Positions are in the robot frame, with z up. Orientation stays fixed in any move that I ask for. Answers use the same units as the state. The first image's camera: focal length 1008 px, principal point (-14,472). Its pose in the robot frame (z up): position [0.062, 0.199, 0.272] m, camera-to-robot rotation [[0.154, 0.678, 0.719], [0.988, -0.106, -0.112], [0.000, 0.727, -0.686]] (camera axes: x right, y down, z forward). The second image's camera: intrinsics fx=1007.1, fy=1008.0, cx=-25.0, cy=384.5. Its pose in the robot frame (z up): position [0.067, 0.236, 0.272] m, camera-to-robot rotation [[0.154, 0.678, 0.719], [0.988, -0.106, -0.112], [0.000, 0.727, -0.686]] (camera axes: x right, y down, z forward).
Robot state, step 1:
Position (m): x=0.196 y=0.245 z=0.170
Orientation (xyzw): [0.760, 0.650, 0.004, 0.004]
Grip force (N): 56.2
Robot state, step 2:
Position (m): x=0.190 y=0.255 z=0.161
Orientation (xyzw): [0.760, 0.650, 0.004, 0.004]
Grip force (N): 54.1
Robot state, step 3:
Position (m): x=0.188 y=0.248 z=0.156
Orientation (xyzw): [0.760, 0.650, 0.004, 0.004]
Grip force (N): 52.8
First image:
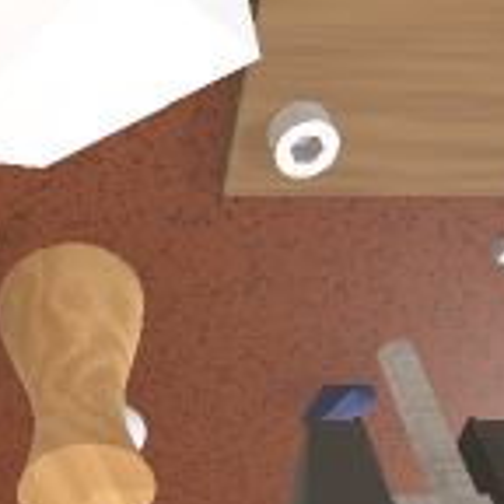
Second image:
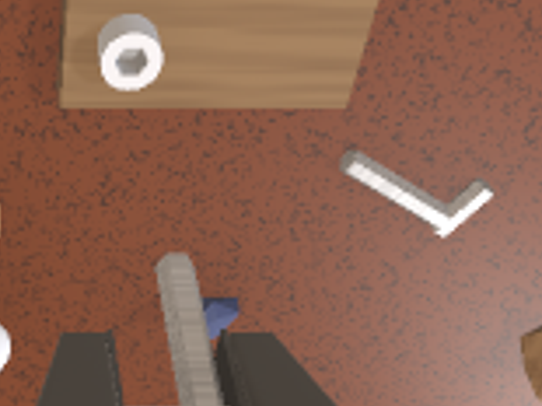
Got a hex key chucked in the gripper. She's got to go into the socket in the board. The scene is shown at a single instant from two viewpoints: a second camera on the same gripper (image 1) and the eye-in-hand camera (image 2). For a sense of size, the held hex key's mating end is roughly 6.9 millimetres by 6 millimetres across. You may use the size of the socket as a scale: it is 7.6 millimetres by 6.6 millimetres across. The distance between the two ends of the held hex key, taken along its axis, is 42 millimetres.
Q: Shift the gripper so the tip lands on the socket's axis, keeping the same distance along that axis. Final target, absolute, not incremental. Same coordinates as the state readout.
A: x=0.188 y=0.248 z=0.156

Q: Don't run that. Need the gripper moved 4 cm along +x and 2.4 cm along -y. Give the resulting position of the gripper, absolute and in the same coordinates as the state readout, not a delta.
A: x=0.228 y=0.224 z=0.156

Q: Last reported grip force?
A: 52.8 N

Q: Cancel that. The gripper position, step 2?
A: x=0.190 y=0.255 z=0.161
